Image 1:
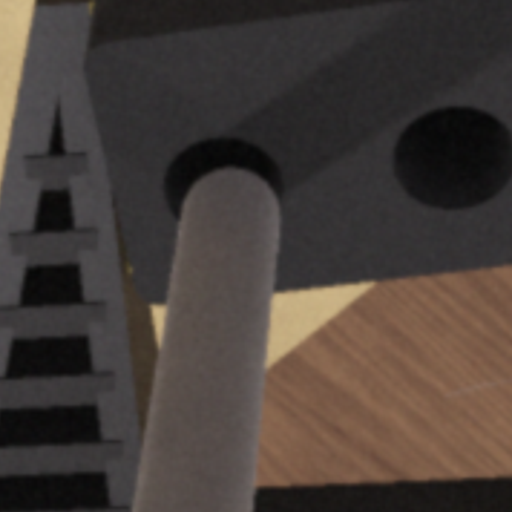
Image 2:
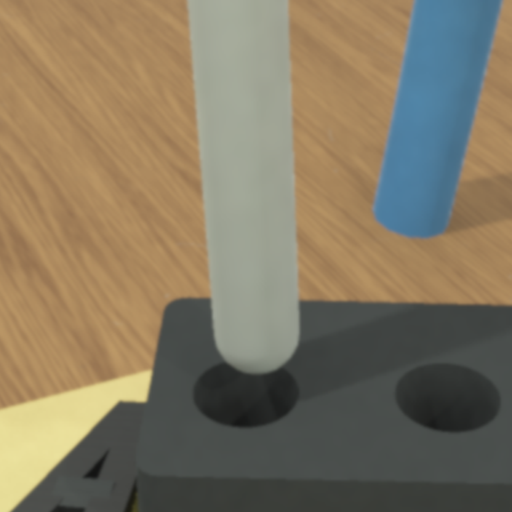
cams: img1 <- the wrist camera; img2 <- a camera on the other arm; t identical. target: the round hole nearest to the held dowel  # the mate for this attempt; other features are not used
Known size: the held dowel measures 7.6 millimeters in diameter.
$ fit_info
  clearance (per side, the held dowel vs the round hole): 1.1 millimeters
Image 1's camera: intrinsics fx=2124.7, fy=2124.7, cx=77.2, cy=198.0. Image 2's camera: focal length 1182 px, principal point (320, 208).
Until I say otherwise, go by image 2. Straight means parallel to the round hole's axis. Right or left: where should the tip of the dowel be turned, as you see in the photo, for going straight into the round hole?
left
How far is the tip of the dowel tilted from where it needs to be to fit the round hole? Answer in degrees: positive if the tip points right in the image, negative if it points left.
+3°
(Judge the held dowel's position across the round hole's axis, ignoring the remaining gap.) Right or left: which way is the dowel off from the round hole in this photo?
It's off to the right.
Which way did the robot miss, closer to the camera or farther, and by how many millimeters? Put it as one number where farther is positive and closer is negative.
+1 mm
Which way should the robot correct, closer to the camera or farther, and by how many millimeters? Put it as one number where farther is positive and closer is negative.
-1 mm
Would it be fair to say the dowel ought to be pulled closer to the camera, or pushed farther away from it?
pulled
